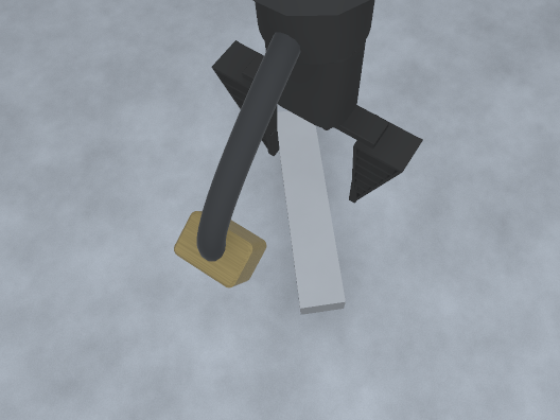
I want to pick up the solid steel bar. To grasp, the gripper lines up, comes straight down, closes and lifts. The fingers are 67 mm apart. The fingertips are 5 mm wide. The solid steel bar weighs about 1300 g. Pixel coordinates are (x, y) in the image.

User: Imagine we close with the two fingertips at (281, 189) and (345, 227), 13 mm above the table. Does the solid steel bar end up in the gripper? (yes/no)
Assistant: no
